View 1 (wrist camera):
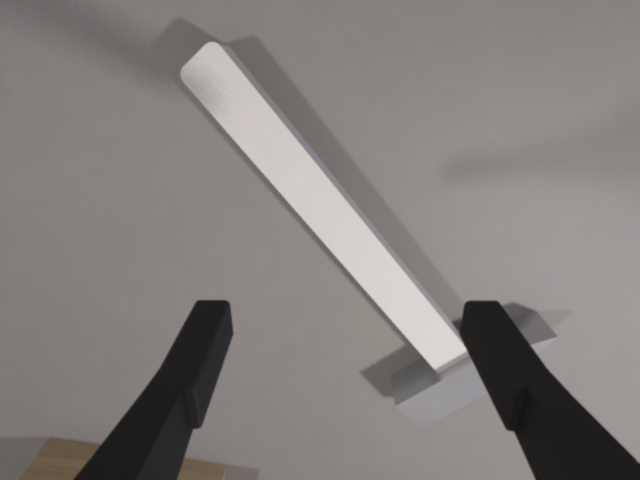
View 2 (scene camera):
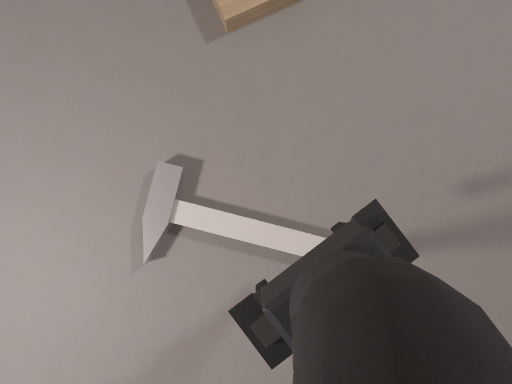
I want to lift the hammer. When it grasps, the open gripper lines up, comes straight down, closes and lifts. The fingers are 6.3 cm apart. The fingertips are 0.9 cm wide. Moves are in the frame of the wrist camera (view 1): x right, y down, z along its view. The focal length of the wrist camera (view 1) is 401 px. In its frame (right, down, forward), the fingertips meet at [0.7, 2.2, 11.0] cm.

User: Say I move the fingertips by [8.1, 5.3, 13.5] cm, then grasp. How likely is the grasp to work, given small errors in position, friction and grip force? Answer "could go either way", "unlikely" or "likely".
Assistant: could go either way

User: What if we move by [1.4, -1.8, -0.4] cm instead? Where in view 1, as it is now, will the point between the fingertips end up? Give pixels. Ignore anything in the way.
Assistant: [401, 253]

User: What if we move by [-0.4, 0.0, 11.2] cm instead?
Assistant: [326, 278]
